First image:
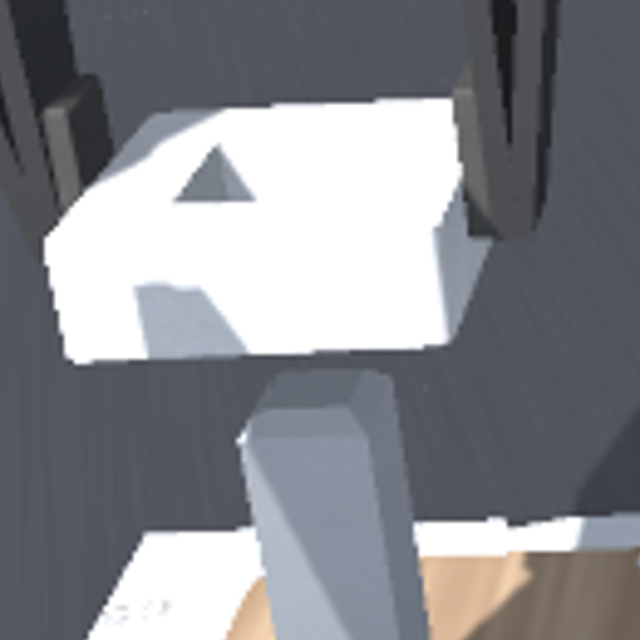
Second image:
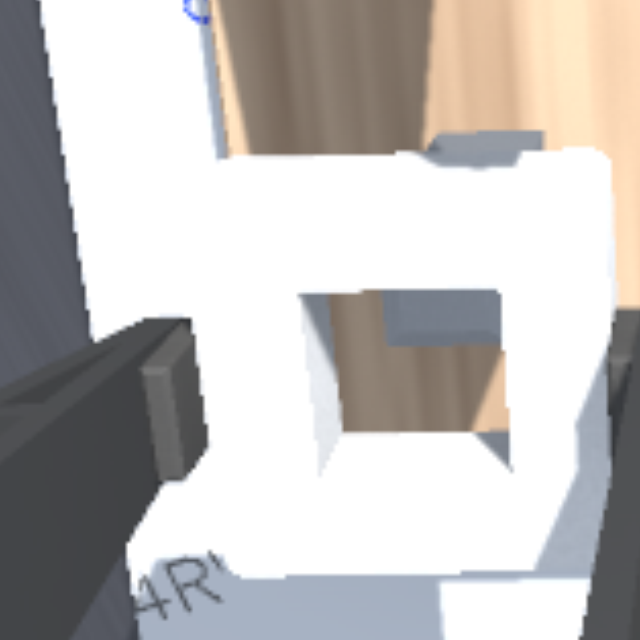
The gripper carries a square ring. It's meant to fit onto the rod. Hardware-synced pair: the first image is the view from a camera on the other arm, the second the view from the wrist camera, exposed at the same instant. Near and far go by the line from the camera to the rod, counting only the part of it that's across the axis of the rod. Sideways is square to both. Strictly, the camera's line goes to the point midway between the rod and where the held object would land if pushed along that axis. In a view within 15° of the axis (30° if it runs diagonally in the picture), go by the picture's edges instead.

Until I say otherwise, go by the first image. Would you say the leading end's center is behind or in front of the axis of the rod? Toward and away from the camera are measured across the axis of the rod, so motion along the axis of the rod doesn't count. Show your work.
The first image: leading end at (301, 276), rod at (313, 388)
The second image: leading end at (426, 345), rod at (441, 290)
Let g be the gap along the axis, d the offset away from the first image's camera, and s the offset to the right in the first image
s ≈ 0.6 mm
In the first image it looks 10.6 mm out along the axis: 0.9 g + 0.43 d = 10.6
In the second image it looks 0.9 mm across the axis (right is positive): 0.72 d - 0.69 s = 0.9
Solving: g = 10.9 mm, d = 1.8 mm
Answer: behind
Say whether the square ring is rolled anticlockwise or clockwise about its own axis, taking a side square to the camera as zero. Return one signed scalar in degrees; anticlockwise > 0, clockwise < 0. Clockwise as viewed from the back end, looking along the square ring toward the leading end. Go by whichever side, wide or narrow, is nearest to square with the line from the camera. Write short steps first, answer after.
Across its leading end, its midline runs from (121, 284) to (482, 268)
Square to the camera, that would run from (113, 306) to (483, 248)
So it's rolled about 16° clockwise
Answer: -16
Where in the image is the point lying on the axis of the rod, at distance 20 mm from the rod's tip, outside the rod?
(281, 193)
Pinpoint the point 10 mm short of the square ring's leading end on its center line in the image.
(284, 177)
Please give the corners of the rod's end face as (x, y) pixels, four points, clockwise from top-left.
(281, 371), (364, 368), (347, 406), (261, 410)
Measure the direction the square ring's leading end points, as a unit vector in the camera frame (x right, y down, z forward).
[0.06, 0.91, 0.42]
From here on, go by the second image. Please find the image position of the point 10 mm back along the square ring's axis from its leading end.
(409, 381)
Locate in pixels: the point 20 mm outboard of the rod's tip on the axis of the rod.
(409, 356)
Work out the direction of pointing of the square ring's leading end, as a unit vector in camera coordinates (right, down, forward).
[0.00, -0.38, 0.92]
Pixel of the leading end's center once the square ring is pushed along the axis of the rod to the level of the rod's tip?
(443, 310)
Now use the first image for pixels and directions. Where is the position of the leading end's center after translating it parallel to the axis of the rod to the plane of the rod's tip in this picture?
(318, 379)
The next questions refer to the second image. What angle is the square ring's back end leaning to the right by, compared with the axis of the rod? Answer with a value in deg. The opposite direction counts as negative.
0
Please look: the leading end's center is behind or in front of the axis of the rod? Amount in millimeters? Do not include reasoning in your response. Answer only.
1.7 mm behind
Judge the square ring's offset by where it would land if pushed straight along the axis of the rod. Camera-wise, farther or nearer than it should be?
Farther
